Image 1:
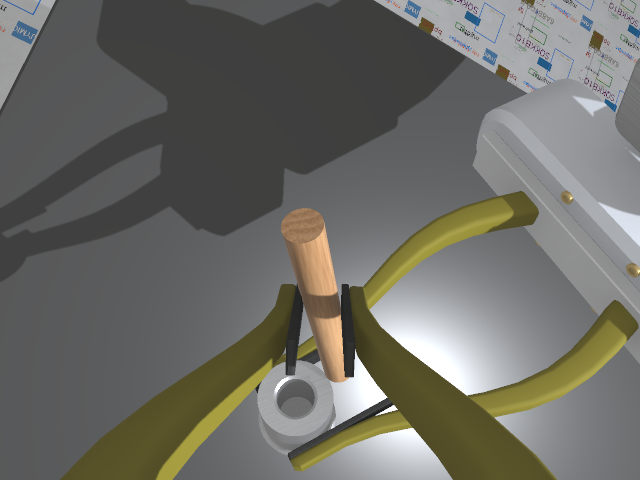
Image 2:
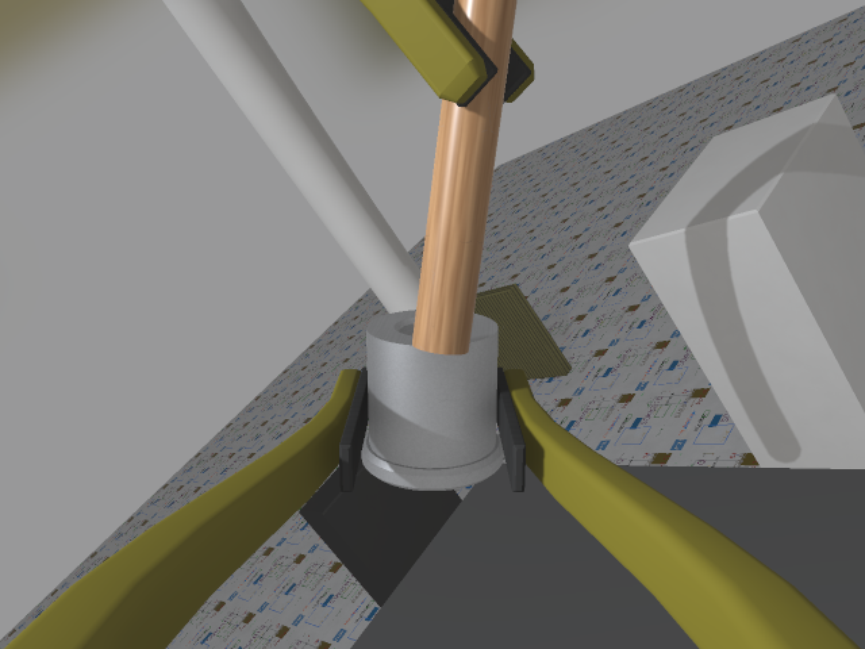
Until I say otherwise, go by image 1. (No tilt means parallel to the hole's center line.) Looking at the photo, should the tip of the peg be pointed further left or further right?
It should be pointed further left.

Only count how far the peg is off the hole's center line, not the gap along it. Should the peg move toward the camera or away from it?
toward

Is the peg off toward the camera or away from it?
away

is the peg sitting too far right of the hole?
yes

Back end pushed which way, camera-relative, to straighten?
Toward the camera.

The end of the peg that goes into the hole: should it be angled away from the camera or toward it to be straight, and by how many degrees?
Away from the camera, 4°

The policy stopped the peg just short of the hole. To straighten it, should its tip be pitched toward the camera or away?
Its tip should be pitched away from the camera.
